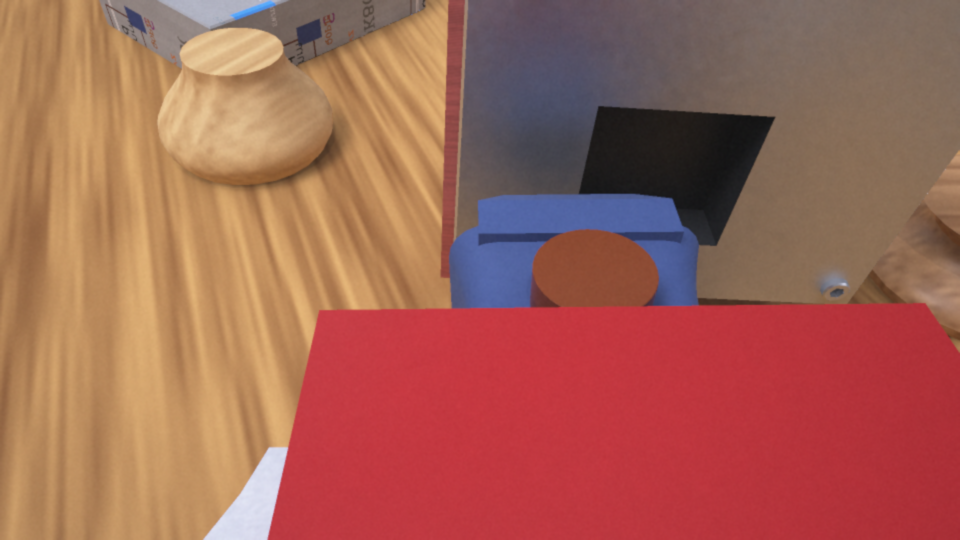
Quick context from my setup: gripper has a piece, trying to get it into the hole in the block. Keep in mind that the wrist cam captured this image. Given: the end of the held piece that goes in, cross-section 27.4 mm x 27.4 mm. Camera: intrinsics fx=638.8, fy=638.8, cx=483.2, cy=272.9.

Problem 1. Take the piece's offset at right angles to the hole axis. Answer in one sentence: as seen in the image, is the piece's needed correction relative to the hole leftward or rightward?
Its needed correction is rightward.
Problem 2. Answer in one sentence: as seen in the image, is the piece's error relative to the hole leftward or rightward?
Its error is leftward.
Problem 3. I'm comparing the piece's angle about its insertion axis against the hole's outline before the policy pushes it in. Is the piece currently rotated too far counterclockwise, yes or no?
Yes.
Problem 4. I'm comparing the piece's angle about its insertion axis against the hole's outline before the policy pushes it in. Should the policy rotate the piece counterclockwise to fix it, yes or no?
No.
